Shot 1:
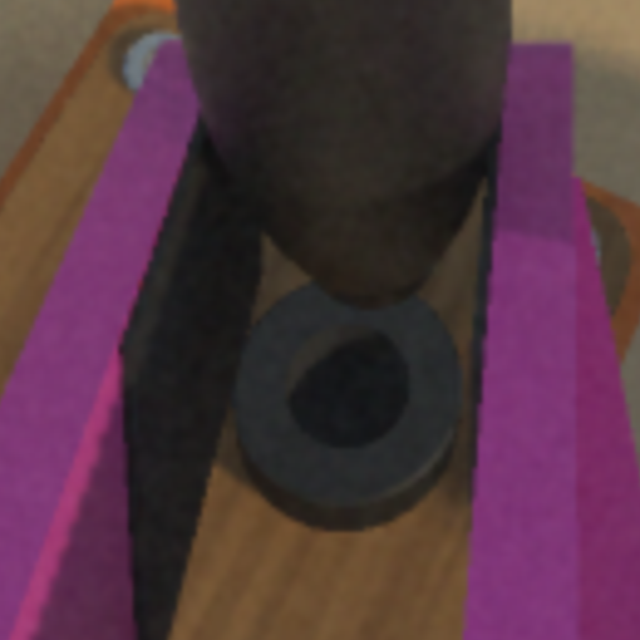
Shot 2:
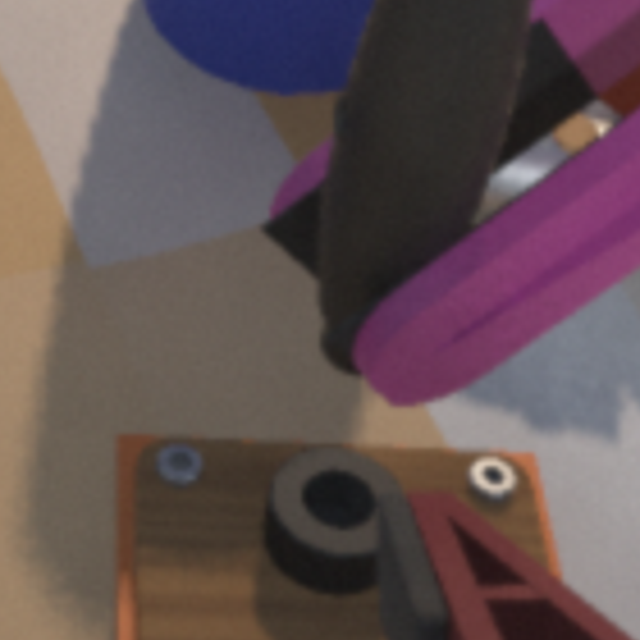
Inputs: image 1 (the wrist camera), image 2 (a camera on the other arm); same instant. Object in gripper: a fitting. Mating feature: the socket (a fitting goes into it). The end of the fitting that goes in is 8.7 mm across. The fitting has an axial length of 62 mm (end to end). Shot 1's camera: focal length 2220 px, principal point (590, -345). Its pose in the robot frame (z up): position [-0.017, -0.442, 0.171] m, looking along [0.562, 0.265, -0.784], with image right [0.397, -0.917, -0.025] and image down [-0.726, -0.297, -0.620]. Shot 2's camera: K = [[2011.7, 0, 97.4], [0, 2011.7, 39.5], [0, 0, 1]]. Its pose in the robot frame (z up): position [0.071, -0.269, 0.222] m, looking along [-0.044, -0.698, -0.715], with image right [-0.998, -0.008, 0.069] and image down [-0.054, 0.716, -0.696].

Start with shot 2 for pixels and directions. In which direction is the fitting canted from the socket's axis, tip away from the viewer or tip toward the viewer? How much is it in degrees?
2° away
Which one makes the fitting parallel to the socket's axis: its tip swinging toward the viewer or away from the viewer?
Toward
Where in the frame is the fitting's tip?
(356, 348)
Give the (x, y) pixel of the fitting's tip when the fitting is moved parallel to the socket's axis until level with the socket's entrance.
(325, 493)
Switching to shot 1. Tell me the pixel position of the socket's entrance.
(348, 385)
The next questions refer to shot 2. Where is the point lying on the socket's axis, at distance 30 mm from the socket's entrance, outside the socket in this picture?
(377, 326)
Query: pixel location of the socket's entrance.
(338, 499)
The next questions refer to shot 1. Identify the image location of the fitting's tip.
(372, 244)
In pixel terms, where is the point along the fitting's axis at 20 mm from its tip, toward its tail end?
(359, 120)
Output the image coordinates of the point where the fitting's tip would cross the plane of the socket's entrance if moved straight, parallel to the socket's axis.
(367, 370)
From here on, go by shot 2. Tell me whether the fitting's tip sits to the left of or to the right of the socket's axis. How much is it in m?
0.002 m left
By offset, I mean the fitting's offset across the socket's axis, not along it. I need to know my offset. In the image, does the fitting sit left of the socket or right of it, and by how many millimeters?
Left of it, 2 mm
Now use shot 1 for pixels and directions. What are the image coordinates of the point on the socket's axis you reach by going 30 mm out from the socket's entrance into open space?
(350, 234)
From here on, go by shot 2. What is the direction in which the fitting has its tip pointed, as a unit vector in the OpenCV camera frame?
[-0.10, 0.75, 0.65]
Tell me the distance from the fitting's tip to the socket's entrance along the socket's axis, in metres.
0.025
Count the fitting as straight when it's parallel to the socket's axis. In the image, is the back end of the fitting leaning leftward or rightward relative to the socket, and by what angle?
Rightward, 3°
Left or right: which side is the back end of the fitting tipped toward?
Right
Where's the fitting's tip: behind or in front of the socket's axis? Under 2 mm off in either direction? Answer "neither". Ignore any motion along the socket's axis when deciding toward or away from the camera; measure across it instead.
neither
